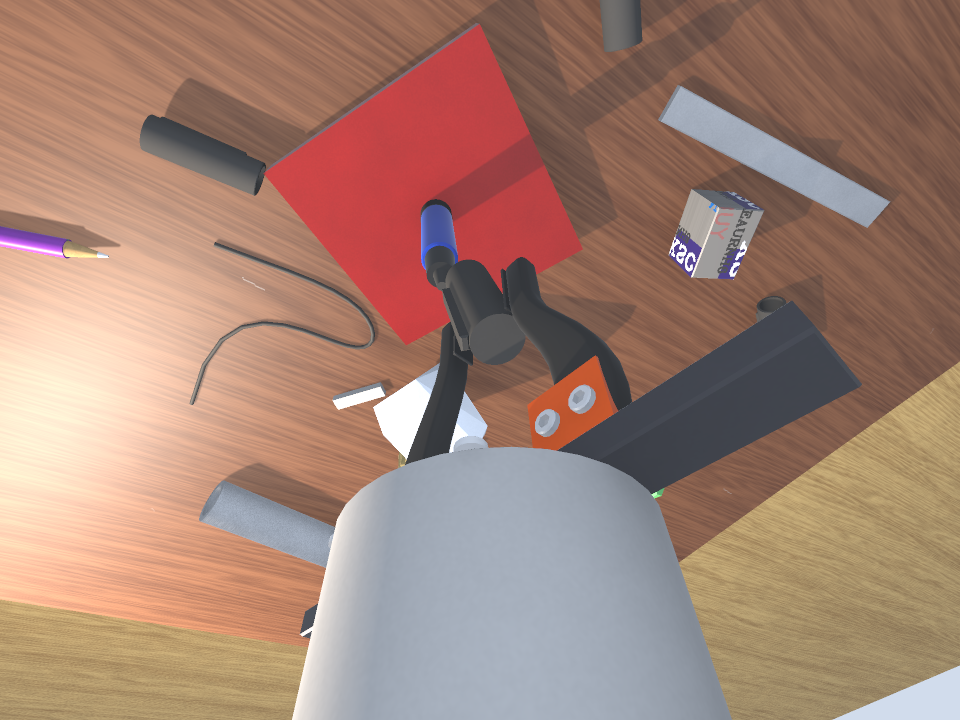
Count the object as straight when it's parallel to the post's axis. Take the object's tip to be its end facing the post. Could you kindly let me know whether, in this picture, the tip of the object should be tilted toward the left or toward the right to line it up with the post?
The tip should be tilted toward the right.
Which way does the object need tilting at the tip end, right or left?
Right
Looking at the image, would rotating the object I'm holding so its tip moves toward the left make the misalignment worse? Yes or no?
Yes
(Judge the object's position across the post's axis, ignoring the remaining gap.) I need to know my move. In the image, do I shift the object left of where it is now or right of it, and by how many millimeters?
Left of it, 8.9 mm
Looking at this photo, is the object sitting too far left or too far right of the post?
It's sitting too far right.
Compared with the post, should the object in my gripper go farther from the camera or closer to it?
It should go farther from the camera.
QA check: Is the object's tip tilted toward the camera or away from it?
The tip is tilted 6° away from the camera.
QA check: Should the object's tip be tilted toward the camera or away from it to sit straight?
The tip should be tilted 6° toward the camera.
